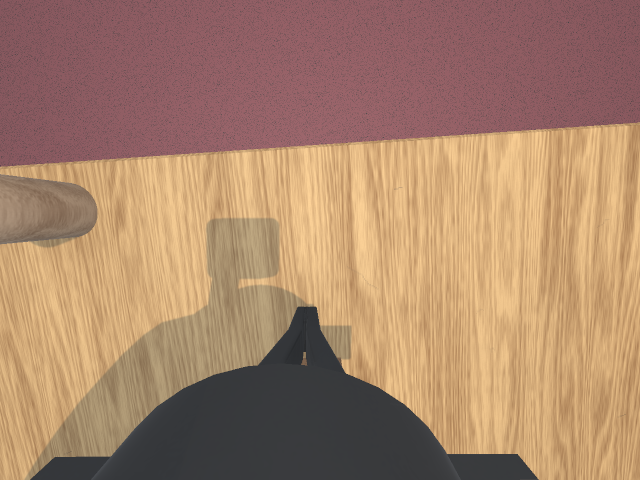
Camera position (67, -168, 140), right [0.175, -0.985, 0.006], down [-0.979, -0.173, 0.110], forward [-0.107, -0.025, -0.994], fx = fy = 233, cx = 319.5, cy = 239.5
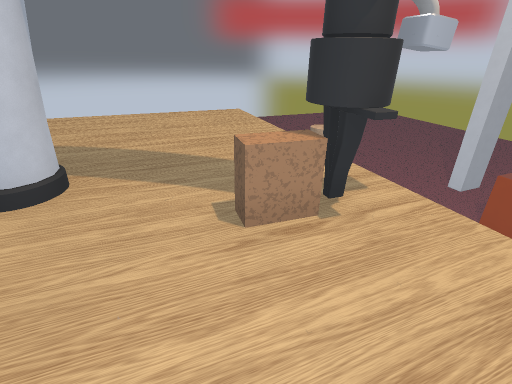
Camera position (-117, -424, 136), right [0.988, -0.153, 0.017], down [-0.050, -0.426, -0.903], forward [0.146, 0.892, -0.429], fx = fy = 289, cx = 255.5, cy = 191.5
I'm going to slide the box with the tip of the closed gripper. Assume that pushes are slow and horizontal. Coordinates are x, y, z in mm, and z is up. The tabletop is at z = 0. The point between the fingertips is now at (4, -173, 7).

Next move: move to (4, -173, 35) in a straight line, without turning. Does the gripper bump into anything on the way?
No
